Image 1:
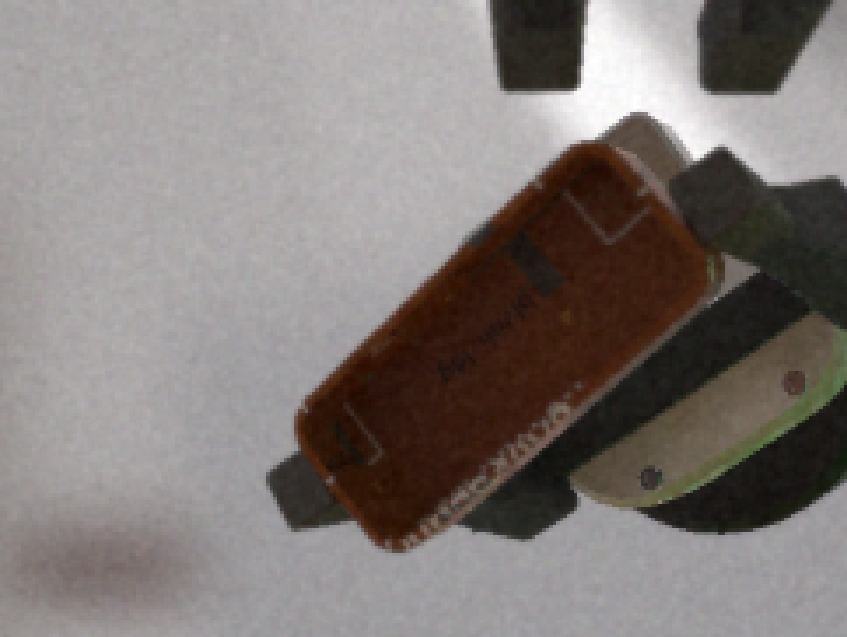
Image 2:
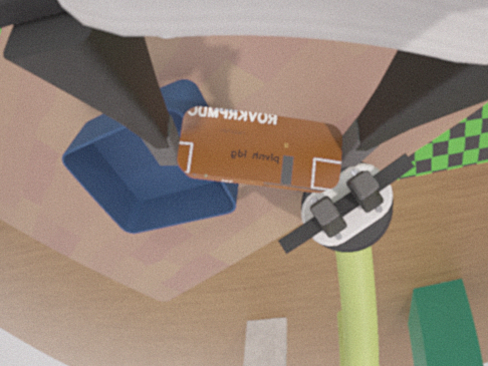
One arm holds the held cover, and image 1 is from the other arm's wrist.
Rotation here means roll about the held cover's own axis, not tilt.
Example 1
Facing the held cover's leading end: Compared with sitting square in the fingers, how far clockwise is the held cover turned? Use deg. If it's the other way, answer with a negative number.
-7

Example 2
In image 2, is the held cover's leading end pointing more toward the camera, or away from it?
away

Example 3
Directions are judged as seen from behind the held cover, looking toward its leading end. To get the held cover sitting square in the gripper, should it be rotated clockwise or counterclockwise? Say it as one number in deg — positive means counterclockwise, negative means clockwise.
+7

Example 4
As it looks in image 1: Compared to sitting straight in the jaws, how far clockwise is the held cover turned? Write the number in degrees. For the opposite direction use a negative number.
-7

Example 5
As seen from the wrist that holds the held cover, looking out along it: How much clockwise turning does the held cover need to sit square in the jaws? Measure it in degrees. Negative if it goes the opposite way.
-7

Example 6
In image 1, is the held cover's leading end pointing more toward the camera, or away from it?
toward
